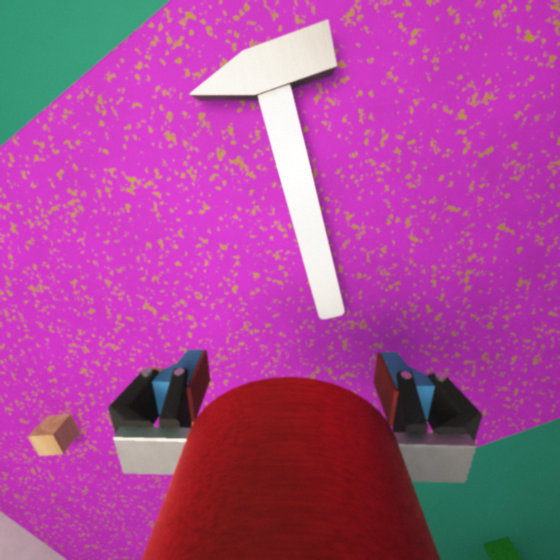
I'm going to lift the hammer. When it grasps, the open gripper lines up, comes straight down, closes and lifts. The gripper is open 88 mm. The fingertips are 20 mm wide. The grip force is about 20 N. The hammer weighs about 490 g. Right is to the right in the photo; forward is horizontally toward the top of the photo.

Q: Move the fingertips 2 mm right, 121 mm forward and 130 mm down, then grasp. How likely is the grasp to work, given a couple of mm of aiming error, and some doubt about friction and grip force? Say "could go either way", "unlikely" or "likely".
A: likely

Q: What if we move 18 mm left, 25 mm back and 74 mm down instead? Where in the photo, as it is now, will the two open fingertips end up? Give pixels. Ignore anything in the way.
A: (212, 332) and (324, 333)

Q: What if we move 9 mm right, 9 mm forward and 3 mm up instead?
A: (222, 354) and (395, 356)
